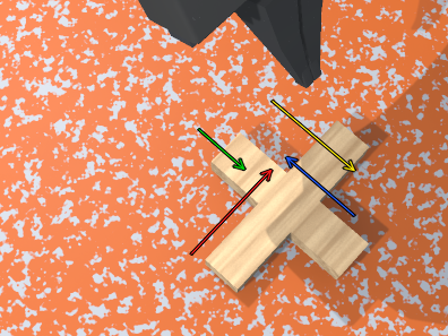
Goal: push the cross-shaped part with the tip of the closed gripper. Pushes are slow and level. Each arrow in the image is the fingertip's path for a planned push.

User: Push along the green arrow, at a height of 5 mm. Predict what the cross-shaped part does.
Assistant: It slides along with almost no turn.
